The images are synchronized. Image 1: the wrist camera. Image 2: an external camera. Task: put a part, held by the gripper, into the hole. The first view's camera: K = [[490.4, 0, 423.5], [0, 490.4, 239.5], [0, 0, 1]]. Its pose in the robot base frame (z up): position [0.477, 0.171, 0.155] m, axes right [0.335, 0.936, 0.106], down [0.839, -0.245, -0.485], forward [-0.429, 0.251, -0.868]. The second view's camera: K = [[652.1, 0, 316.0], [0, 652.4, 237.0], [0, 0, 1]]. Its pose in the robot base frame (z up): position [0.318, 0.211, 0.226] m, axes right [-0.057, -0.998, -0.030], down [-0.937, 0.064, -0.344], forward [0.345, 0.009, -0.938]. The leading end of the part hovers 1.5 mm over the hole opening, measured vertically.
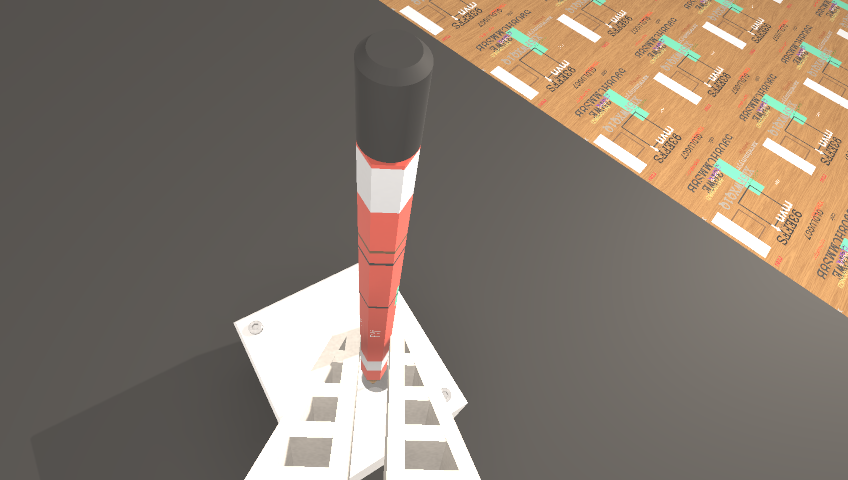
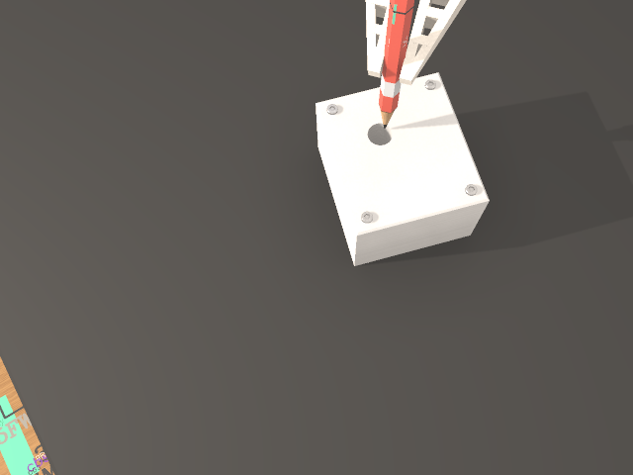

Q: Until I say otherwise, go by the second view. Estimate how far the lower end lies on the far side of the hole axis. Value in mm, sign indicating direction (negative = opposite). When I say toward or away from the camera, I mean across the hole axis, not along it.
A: 2.2

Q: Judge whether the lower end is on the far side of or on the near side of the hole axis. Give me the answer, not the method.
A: Far side

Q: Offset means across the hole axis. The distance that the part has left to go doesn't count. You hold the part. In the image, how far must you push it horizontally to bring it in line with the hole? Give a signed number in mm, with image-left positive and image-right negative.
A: +1.5 mm

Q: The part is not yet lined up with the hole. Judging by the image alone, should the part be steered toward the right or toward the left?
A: Toward the left

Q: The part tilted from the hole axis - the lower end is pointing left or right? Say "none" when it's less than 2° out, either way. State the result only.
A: none
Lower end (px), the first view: [372, 382]
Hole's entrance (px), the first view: [376, 376]
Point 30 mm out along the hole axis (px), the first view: [379, 347]
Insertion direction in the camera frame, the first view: [-0.11, 0.49, 0.87]
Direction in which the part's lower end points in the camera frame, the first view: [-0.11, 0.49, 0.87]
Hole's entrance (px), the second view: [380, 134]
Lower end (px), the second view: [384, 127]
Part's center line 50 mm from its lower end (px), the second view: [395, 48]
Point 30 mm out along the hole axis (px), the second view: [385, 91]
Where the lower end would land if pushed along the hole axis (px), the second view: [384, 129]
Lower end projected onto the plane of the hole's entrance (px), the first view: [372, 384]
